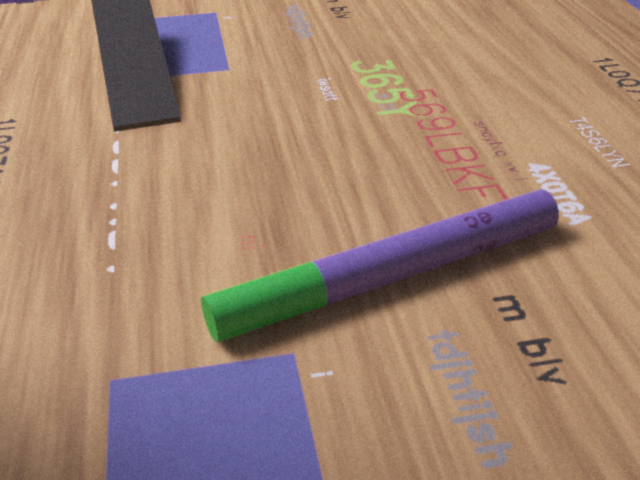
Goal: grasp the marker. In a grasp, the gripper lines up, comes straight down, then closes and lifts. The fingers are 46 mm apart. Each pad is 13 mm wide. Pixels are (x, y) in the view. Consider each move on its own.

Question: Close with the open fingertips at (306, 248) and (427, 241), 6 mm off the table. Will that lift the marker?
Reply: No.

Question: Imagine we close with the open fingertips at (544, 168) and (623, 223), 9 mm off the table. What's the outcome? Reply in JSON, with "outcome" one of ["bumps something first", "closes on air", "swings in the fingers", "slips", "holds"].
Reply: {"outcome": "closes on air"}

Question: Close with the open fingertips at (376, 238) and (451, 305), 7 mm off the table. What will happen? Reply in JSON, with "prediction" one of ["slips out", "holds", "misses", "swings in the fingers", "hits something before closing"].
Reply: {"prediction": "holds"}

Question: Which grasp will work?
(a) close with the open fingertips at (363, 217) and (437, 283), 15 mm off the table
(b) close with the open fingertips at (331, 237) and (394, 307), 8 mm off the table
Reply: (b)

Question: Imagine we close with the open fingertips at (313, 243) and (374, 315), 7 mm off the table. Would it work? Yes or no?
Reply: Yes

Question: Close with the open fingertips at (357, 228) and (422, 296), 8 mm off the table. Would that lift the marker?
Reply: Yes.

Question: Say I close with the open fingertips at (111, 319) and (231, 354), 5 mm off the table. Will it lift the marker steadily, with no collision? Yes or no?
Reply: No

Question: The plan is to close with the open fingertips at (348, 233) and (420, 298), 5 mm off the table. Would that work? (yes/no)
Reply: yes

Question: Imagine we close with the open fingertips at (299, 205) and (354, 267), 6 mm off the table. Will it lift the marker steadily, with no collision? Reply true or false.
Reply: false

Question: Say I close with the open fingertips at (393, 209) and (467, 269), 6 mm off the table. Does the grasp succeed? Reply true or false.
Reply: true
